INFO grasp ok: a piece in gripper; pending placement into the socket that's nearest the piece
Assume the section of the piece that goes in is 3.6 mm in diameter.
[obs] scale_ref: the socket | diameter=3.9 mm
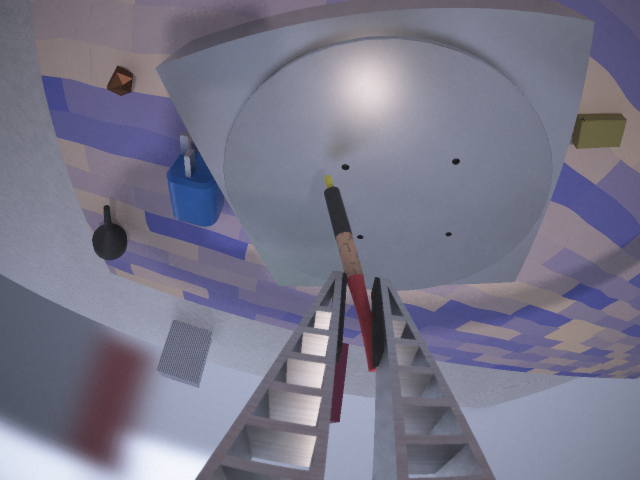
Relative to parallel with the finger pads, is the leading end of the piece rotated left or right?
left
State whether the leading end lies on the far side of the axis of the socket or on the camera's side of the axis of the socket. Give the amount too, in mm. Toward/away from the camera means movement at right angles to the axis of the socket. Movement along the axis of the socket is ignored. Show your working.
Leading end at (327, 177), socket at (345, 167)
Gap along the axis ≈ 8.3 mm
Pushed straight in, it lands at (329, 166)
Its miss has a component of 1.5 px away from the camera
Scale that way ≈ 1.6 px/mm
Offset = 1.5 / 1.6 = 0.9 mm
Final answer: far side, 0.9 mm
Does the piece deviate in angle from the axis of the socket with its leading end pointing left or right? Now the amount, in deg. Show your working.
Leading end at (327, 177)
50 mm back along its center line: (353, 273)
If it were straight, that would be at (310, 269)
The difference has a component of 43.7 px right
At about 2.72 px/mm, that's 43.7 / 2.72 = 16.1 mm
Its back end leans asin(16.1 / 50) = 19° that way, so its leading end points left
Final answer: left, 19 degrees
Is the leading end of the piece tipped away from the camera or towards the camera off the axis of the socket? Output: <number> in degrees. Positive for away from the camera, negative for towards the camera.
-3
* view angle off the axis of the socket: 39 degrees
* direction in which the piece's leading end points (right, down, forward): [-0.18, -0.83, 0.53]
